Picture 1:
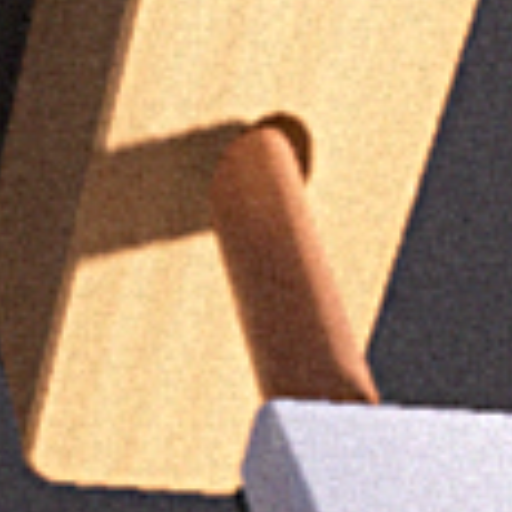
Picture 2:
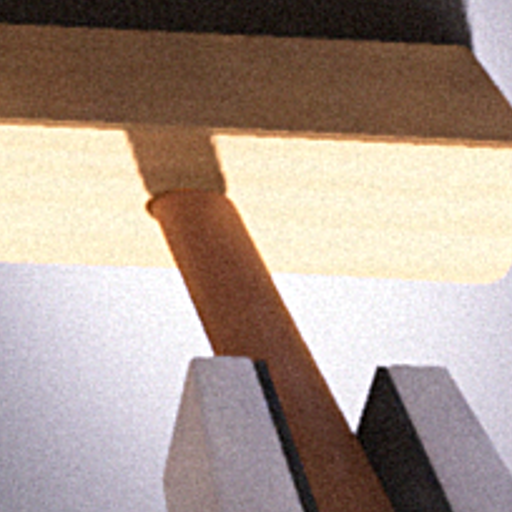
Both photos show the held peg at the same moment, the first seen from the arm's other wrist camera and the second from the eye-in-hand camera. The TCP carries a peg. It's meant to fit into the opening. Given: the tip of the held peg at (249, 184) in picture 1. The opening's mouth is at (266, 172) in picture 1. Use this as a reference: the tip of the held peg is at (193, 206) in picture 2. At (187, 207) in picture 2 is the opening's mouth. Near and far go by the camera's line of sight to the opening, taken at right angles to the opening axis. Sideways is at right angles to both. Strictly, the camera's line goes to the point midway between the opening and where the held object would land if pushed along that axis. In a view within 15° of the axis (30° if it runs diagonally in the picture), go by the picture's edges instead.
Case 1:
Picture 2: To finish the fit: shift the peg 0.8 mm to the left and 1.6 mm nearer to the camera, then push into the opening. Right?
Not yet. That move goes the wrong way. Swing the peg's back end 4.5° to the left and 2.5° further from the camera, pivoting on its tip. Shift the peg 0.8 mm to the left and 1.6 mm further from the camera. Then push it straight in.

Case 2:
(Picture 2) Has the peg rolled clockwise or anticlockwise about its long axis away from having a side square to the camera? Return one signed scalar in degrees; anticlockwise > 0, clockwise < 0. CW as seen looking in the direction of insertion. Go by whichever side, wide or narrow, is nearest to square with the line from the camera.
-28.1
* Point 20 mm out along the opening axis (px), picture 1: (342, 370)
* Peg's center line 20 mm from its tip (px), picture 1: (308, 371)
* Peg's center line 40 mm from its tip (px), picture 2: (304, 443)
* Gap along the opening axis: 1.5 mm
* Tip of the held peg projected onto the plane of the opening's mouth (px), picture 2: (190, 198)
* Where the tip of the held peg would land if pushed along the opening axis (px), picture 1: (244, 170)
